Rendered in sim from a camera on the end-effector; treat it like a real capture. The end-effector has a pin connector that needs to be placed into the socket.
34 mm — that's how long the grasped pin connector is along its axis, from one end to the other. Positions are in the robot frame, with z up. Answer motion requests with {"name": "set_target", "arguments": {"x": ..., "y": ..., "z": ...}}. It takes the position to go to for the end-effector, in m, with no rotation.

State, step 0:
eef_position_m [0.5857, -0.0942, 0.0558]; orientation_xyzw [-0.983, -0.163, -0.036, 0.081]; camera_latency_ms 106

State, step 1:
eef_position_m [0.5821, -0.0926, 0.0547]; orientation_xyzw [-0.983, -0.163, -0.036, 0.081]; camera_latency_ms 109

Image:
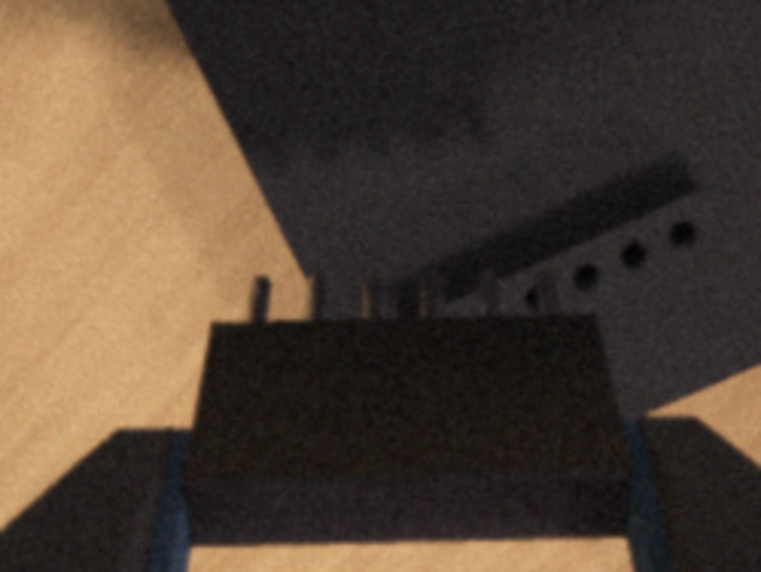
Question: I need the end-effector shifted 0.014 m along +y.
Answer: {"name": "set_target", "arguments": {"x": 0.5821, "y": -0.0786, "z": 0.0547}}
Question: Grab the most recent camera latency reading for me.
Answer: 109 ms
